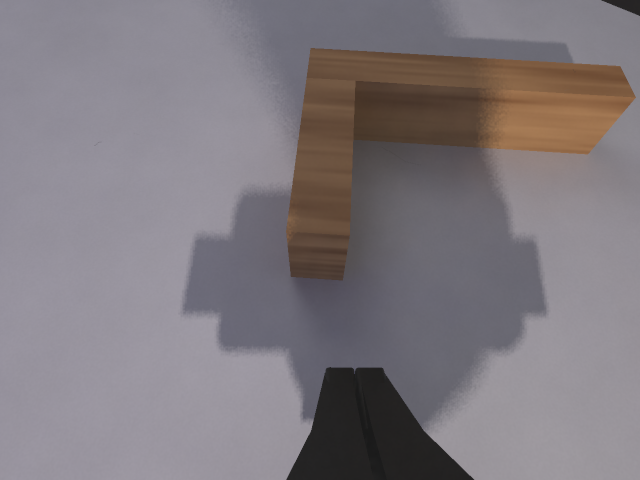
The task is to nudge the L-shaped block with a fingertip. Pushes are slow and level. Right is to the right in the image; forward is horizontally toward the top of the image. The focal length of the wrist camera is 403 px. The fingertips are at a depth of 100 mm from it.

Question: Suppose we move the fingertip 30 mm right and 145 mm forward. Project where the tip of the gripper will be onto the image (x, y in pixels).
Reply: [408, 40]

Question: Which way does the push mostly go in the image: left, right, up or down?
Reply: up

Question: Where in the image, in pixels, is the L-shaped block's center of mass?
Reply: [411, 127]

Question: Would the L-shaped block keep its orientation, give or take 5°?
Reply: No
